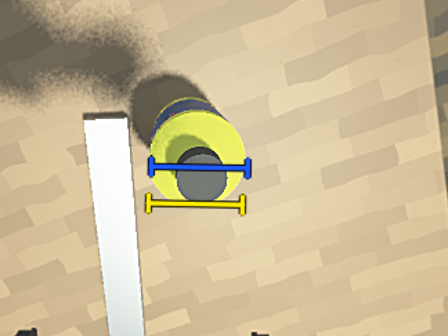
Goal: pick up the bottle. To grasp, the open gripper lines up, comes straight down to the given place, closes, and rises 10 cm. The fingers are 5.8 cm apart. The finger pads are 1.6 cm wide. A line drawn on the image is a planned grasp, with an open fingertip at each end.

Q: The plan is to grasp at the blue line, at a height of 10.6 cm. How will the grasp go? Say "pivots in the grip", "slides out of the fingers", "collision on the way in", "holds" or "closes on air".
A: holds
